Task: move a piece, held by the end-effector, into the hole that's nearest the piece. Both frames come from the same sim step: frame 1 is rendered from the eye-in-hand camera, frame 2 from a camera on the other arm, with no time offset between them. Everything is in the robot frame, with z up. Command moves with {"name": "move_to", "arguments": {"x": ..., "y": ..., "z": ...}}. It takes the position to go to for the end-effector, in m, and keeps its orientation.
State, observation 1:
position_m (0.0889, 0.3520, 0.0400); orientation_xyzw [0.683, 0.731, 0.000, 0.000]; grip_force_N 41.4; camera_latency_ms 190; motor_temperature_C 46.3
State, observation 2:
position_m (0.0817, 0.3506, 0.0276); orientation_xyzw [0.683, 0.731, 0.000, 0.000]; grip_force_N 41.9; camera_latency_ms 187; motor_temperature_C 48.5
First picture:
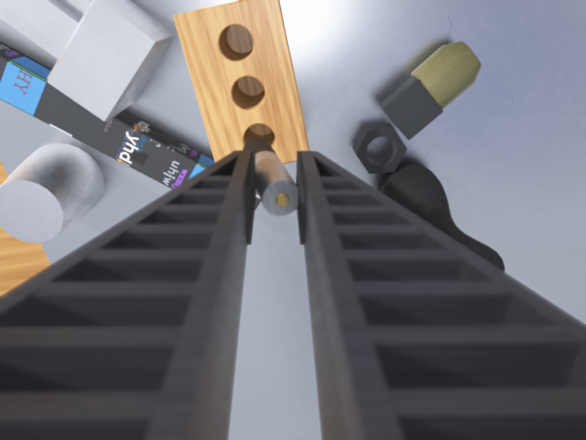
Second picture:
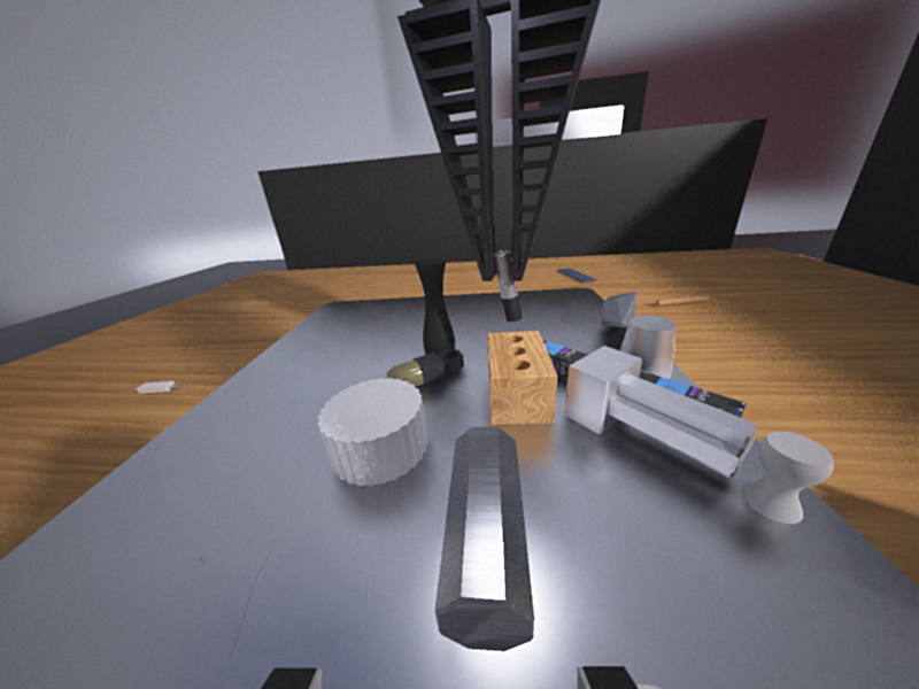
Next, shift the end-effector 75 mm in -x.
{"name": "move_to", "arguments": {"x": 0.0067, "y": 0.3506, "z": 0.0276}}
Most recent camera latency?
187 ms
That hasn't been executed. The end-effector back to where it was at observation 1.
{"name": "move_to", "arguments": {"x": 0.0889, "y": 0.3520, "z": 0.0400}}
